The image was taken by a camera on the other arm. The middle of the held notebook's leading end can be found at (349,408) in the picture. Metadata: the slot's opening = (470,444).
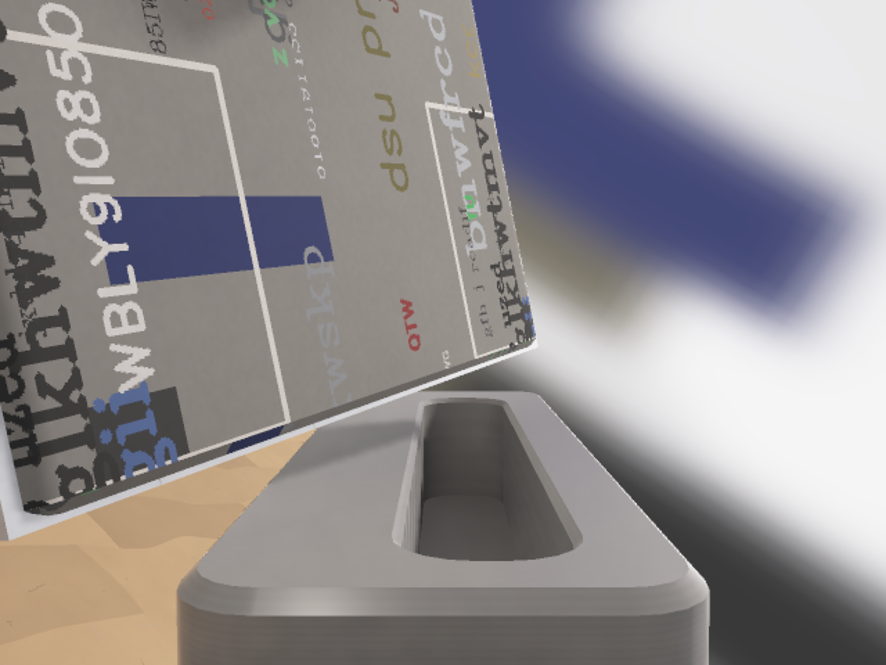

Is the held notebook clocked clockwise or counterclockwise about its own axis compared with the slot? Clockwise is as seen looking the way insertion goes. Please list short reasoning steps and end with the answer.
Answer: Across its leading end, its midline runs from (321,412) to (378,405)
Matched to the slot, that would run from (314,415) to (385,401)
So it's rolled about 31° clockwise
Answer: Clockwise

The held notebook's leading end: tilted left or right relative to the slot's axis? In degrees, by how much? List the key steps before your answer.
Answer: Leading end at (349,408)
30 mm back along its center line: (294,135)
If it were straight, that would be at (348,129)
The difference has a component of 54.4 px left
At about 9.38 px/mm, that's 54.4 / 9.38 = 5.8 mm
Its tail end leans asin(5.8 / 30) = 11° that way, so its leading end points right
Answer: Right, 11°

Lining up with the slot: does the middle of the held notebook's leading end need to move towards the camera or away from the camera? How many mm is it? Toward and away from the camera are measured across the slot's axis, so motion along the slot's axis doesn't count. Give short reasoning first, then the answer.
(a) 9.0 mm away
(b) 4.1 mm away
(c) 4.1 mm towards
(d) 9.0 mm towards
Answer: Leading end at (349,408), slot at (470,444)
Gap along the axis ≈ 5.6 mm
Pushed straight in, it lands at (349,460)
Its miss has a component of 14.8 px towards the camera
Scale that way ≈ 1.65 px/mm
Offset = 14.8 / 1.65 = 9.0 mm
Answer: a

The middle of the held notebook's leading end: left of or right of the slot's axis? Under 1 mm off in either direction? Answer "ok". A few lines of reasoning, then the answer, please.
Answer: Leading end at (349,408), slot at (470,444)
Gap along the axis ≈ 5.6 mm
Pushed straight in, it lands at (349,460)
Its miss has a component of 120.7 px left
Scale that way ≈ 8.74 px/mm
Offset = 120.7 / 8.74 = 13.8 mm
Answer: Left

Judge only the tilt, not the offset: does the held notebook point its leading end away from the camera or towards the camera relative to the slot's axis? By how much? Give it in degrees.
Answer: Towards, 1°

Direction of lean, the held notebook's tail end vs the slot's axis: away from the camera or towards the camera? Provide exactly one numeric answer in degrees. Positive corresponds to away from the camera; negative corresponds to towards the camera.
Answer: 1

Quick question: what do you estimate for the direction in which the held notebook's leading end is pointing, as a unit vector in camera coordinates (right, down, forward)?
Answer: [0.19, 0.98, 0.04]
